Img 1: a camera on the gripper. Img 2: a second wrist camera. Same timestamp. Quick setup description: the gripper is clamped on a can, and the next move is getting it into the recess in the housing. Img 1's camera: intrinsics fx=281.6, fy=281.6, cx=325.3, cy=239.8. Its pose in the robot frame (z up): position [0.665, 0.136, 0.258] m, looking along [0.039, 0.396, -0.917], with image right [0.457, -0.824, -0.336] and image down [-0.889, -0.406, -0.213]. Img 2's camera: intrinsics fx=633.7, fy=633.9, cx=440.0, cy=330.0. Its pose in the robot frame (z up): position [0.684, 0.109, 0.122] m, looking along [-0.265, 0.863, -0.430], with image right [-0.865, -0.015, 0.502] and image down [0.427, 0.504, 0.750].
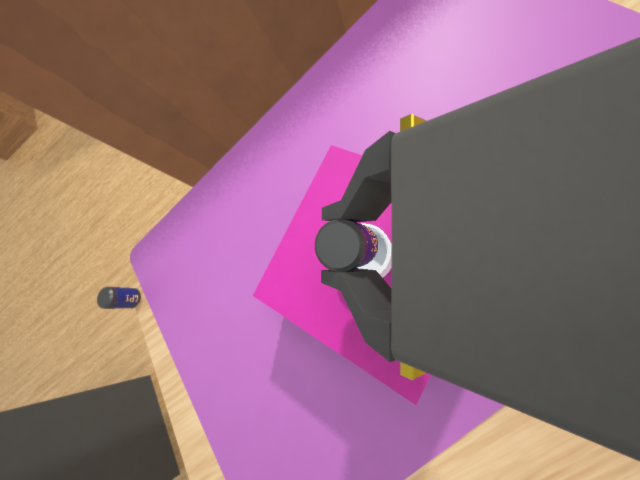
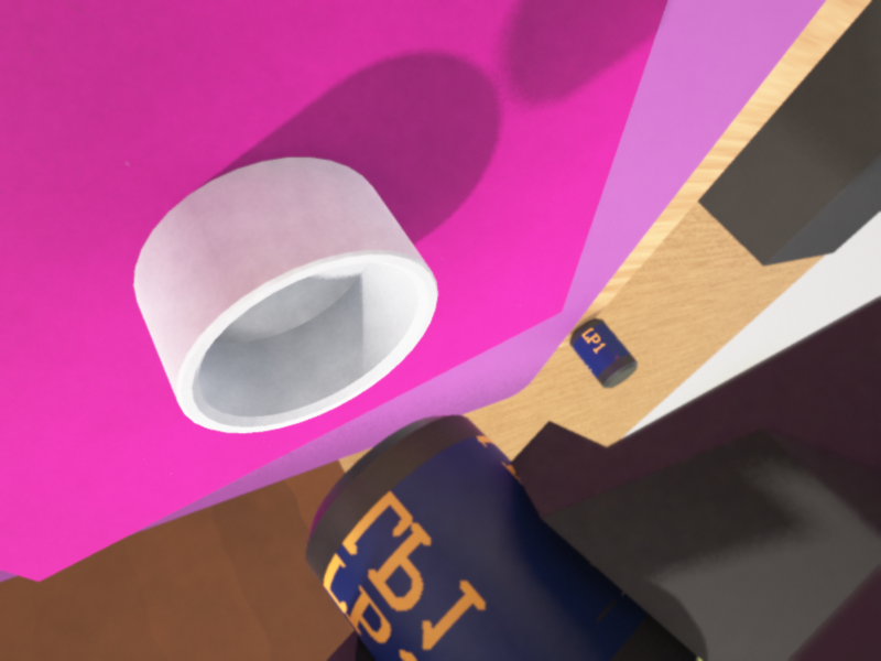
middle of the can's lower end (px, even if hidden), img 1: (357, 245)
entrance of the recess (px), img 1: (361, 251)
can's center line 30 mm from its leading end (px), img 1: (342, 245)
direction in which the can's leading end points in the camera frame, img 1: [0.36, 0.01, 0.93]
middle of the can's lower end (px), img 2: (384, 480)
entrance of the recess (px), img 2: (319, 352)
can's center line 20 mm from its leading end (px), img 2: (500, 616)
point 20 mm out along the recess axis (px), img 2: (387, 476)
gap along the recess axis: 20.9 mm
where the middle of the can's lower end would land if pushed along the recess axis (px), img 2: (311, 347)
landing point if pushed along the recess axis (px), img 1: (365, 251)

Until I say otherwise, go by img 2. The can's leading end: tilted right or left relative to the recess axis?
left

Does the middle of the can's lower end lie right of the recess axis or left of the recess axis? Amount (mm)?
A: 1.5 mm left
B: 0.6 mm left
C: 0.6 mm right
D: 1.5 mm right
B

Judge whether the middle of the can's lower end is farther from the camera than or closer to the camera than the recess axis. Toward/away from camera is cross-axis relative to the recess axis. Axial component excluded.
closer

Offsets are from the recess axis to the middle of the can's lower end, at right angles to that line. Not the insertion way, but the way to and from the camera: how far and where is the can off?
2.1 mm too close to the camera

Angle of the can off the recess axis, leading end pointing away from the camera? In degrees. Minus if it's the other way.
+3

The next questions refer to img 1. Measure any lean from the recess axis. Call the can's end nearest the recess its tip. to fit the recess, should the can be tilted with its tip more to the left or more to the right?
left

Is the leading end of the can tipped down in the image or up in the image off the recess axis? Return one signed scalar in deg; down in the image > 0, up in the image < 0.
-11

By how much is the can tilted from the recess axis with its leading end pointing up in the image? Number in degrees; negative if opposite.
+11
